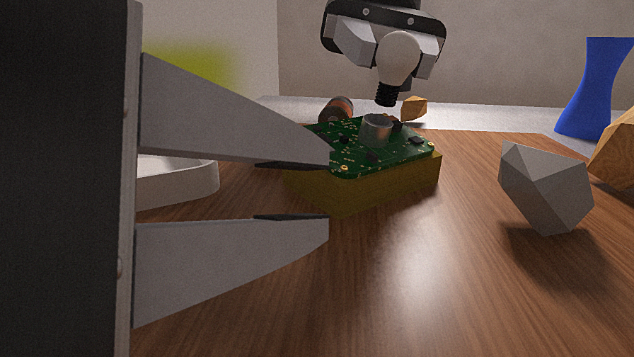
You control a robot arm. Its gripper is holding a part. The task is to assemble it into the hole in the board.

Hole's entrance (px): (378, 120)
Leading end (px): (384, 103)
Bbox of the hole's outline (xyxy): [367, 115, 389, 125]
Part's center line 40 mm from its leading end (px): (402, 36)
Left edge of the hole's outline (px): (367, 117)
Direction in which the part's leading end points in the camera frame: [-0.13, 0.82, 0.55]
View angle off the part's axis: 71 degrees
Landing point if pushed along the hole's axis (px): (379, 119)

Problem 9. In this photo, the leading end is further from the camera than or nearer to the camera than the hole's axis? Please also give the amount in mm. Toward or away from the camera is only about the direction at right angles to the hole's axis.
Further, 1.3 mm

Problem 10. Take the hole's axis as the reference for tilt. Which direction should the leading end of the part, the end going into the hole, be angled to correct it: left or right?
left

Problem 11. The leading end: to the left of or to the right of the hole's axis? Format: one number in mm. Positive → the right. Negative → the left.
+0.7
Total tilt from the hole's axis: 3 degrees
